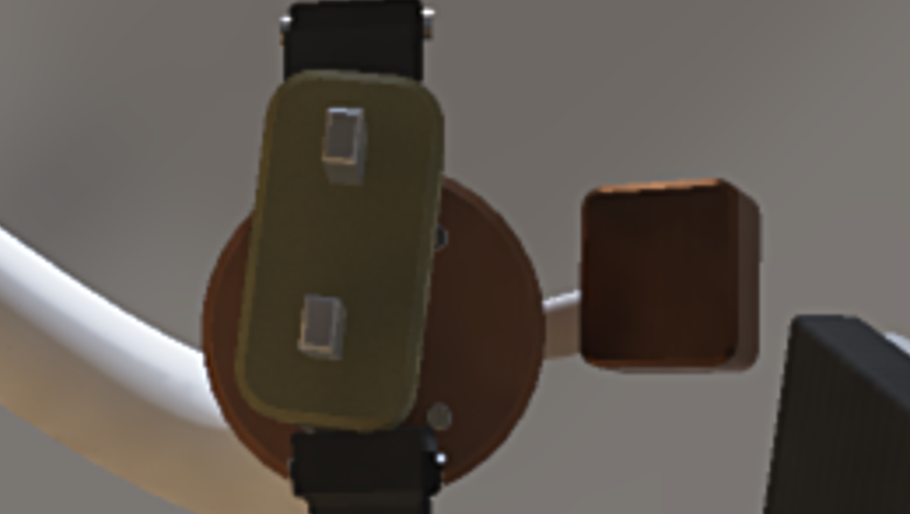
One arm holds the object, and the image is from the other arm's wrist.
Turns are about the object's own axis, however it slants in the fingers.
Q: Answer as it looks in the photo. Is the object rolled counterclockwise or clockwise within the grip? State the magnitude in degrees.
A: Clockwise, 8 degrees

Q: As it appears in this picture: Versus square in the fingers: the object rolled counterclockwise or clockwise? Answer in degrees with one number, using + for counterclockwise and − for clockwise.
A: -8

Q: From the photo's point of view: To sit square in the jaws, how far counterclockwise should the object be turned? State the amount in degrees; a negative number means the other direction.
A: +8
